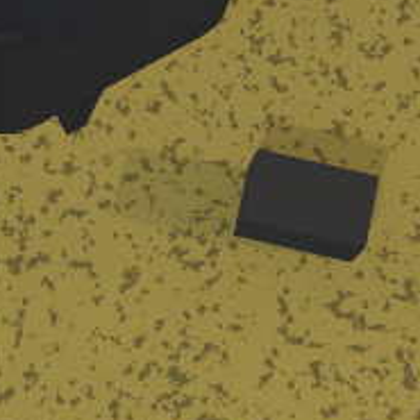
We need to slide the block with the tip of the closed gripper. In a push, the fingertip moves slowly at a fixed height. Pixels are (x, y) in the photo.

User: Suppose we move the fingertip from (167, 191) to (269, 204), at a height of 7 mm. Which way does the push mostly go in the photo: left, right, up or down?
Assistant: right

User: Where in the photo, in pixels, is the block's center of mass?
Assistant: (305, 206)

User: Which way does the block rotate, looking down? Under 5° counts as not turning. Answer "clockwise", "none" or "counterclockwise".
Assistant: none
